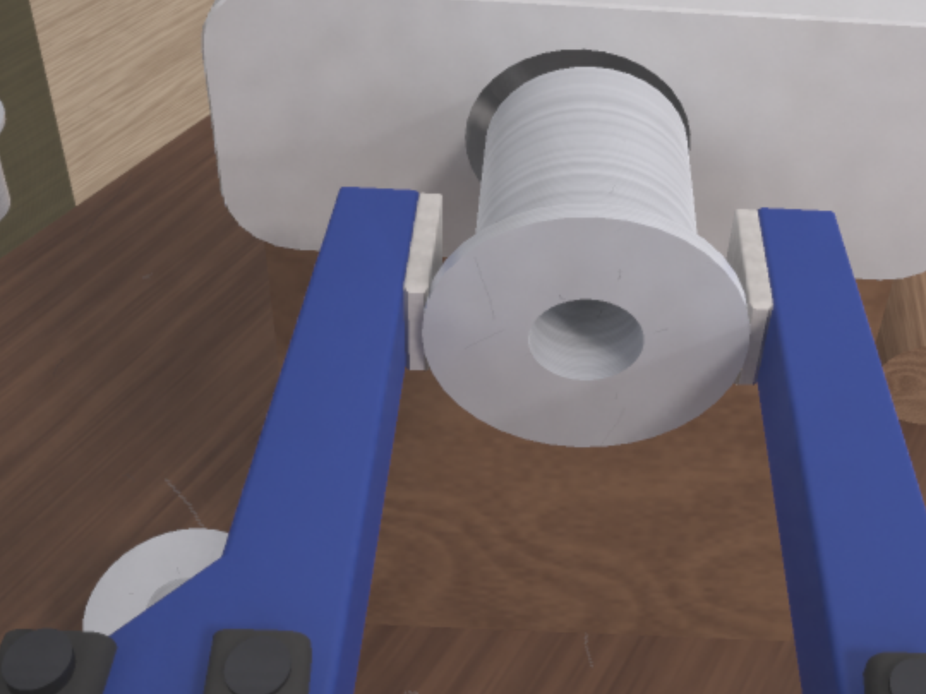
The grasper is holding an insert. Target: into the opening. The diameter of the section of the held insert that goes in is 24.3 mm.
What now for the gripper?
It's lined up and straight, so push it straight in.
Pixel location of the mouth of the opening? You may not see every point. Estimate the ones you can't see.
[577, 143]
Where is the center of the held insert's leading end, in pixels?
[586, 150]
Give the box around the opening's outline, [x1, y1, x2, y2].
[466, 49, 690, 227]
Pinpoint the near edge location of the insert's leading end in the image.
[587, 66]
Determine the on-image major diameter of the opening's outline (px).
225 px
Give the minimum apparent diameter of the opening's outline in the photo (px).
177 px
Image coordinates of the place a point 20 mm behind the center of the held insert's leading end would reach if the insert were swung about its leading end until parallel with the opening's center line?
[585, 265]
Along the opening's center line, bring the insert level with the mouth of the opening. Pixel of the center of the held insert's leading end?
[586, 142]
